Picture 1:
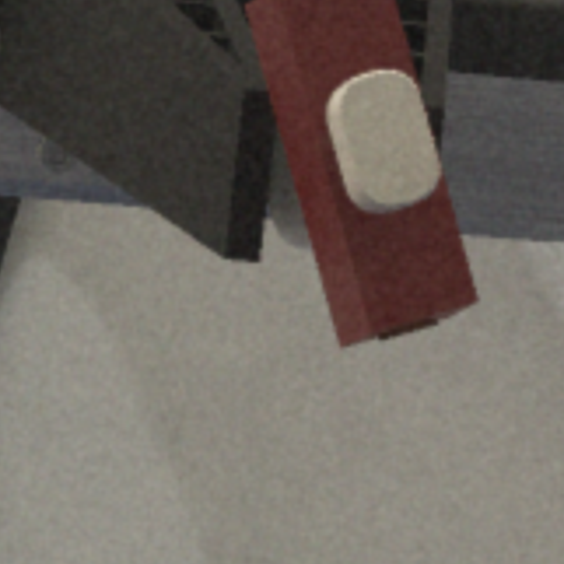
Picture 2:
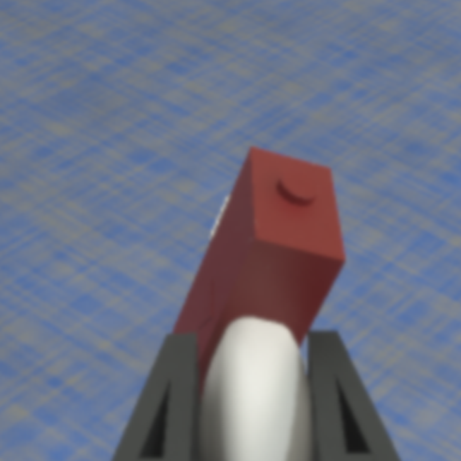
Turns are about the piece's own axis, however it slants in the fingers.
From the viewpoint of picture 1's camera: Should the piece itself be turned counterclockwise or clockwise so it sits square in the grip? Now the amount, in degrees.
Clockwise, 20°
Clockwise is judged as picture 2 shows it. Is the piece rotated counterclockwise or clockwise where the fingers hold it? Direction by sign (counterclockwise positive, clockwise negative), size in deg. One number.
-20
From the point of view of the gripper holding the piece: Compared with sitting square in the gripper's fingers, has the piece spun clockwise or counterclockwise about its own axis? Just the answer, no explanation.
Clockwise
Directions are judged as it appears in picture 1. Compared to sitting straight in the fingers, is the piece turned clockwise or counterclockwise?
Counterclockwise
